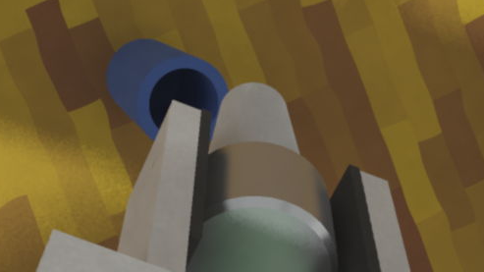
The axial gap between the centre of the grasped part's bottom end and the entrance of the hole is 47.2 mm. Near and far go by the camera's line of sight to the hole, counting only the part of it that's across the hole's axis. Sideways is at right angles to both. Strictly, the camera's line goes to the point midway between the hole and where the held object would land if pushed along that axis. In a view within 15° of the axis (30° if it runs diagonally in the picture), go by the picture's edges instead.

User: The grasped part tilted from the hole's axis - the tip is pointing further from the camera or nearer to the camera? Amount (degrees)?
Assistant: further, 3°
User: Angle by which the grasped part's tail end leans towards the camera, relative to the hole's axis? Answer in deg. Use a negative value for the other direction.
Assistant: +3
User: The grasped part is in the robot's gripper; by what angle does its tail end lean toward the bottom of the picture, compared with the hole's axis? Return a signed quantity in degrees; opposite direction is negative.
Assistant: +26
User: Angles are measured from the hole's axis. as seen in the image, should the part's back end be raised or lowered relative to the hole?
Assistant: it should be raised.
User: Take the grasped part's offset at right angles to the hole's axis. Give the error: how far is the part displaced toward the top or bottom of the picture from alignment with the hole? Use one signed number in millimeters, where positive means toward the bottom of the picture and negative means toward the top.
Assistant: -5.7 mm
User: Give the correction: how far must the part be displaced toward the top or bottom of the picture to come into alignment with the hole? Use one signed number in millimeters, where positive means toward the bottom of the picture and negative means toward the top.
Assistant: +5.7 mm
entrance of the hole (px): (184, 103)
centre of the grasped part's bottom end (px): (253, 112)
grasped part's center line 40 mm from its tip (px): (255, 259)
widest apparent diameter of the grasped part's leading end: 67 px
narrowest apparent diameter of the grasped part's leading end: 58 px
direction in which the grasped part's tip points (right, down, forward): [0.06, -0.37, 0.93]
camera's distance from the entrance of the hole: 20.4 cm
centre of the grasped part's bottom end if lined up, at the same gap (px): (243, 143)
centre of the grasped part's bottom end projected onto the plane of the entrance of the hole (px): (192, 79)
